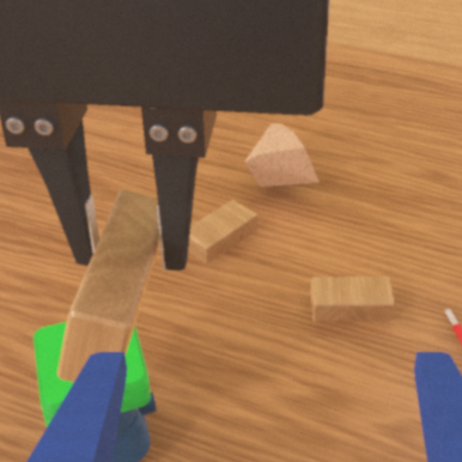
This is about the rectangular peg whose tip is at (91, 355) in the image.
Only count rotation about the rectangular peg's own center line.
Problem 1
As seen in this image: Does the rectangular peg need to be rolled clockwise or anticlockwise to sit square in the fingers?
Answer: Anticlockwise
